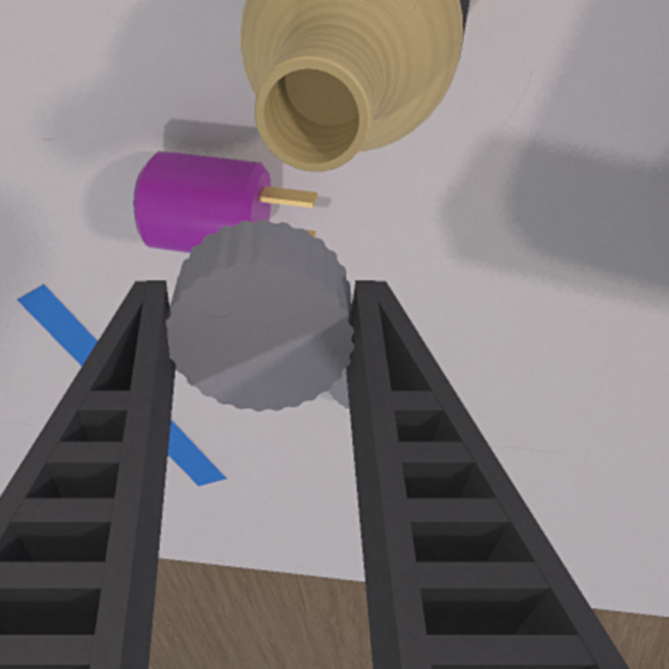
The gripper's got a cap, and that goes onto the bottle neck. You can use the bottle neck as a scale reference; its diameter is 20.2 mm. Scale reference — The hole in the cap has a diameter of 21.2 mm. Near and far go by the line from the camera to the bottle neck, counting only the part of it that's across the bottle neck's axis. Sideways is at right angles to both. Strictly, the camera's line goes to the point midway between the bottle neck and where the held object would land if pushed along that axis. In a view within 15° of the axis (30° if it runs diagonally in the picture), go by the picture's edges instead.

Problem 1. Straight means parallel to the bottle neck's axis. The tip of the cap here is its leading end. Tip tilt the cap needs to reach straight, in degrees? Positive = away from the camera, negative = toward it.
-6°
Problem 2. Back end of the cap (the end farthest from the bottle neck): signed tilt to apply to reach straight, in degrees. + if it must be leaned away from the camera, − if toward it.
6°
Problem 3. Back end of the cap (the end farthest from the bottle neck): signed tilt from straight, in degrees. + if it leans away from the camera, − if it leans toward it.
-6°
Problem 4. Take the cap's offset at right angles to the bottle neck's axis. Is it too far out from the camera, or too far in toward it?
Too far out from the camera, 15.0 mm.
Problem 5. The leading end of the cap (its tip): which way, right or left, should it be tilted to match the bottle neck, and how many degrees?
Right, 10°
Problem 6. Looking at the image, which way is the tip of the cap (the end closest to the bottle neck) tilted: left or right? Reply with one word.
left
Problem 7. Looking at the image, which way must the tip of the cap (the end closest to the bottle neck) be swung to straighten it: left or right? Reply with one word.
right
